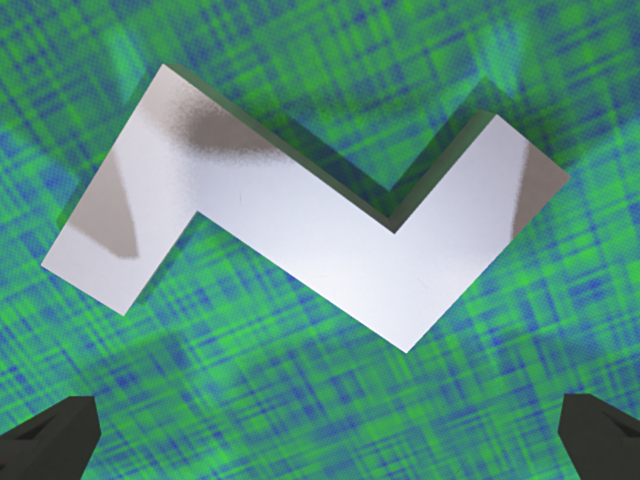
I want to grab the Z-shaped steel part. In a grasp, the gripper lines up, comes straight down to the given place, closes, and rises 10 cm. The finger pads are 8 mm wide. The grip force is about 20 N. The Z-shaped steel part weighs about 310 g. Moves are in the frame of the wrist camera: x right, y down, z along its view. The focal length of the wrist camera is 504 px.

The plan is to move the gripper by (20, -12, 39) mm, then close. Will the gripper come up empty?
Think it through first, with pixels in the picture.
Open fingertips: (245, 314) and (564, 312)
Their height above the table: 7 mm
Way in: clear.
The fingers overlap it by 6 mm from their tips.
They meet a corner or a slope.
That's too steep for friction to hold.
Answer: Yes

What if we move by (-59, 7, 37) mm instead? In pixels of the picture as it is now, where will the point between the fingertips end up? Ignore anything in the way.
(84, 390)

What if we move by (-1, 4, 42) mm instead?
(321, 371)

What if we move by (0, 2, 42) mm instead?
(325, 363)

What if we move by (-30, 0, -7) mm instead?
(138, 430)
